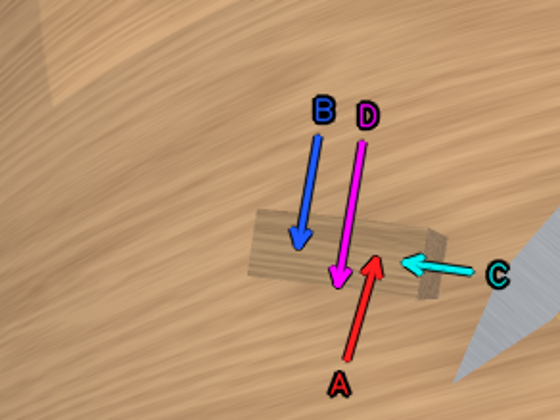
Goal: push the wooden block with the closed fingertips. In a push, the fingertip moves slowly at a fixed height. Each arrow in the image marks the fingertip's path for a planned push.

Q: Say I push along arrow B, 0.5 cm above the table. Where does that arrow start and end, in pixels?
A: From (318, 137) to (298, 246)

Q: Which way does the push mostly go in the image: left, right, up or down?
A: down

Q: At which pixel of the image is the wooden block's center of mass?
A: (349, 254)

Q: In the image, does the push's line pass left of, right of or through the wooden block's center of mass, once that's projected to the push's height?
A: Left of it

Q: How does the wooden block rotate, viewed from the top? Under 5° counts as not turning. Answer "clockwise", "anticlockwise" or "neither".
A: anticlockwise
